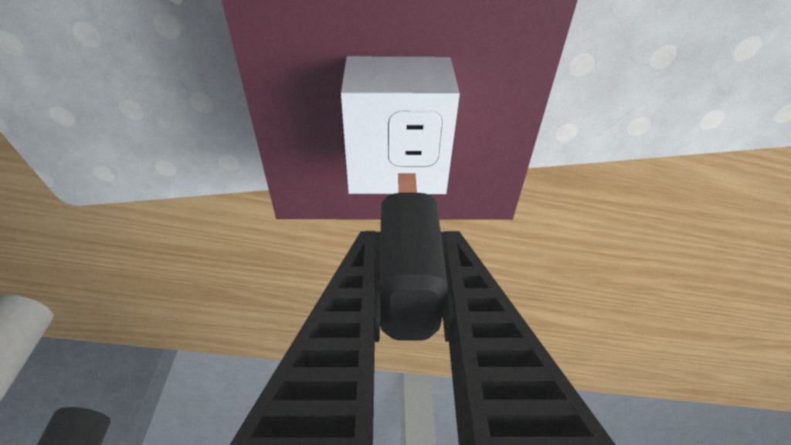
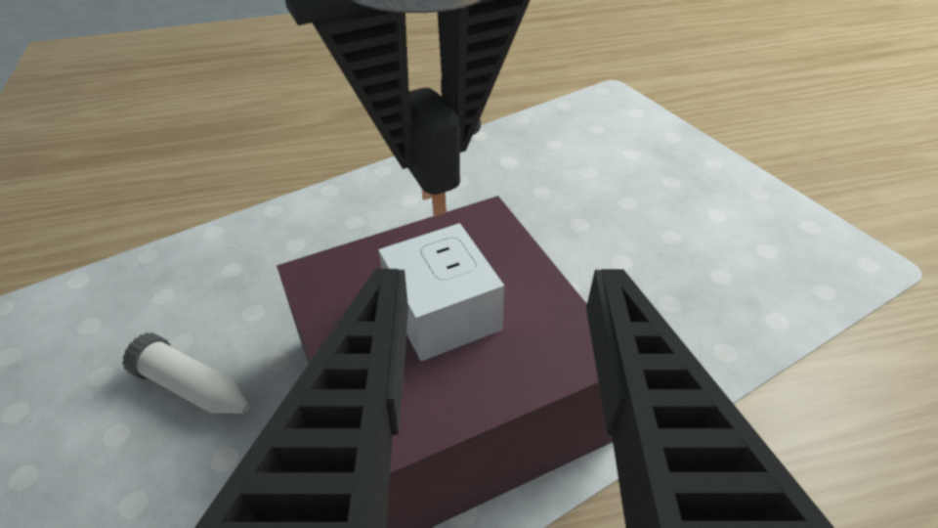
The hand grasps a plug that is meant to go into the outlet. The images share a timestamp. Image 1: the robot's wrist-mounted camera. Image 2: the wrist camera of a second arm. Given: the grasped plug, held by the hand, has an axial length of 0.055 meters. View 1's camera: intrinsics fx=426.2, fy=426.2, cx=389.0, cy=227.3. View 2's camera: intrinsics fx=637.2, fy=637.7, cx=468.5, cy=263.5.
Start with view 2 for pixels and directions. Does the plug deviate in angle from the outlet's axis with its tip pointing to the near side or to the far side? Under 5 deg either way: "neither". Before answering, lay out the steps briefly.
If it were straight, the plug would be seen about 51° from end-on
It's seen about 50° from end-on
Its back end leans 51 - 50 = 1° to the near side, so its tip points to the far side
Answer: neither

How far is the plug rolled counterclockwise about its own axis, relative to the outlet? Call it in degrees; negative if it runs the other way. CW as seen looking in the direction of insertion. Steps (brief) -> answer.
Across its tip, its midline runs from (428, 208) to (440, 204)
Matched to the outlet, that would run from (428, 208) to (440, 204)
So it's rolled about 0°
Answer: 0
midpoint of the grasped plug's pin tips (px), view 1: (406, 187)
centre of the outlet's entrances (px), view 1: (414, 140)
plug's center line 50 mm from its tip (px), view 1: (411, 302)
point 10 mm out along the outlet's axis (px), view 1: (415, 154)
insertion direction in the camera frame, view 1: [-0.01, -0.71, 0.71]
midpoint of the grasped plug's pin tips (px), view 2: (434, 206)
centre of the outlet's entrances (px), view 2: (447, 257)
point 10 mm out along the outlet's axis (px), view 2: (447, 243)
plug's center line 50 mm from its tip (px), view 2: (428, 114)
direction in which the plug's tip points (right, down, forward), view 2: [0.01, 0.70, 0.72]
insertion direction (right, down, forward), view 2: [0.02, 0.71, 0.70]
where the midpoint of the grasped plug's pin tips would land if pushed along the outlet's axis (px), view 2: (437, 258)
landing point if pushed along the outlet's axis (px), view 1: (403, 136)
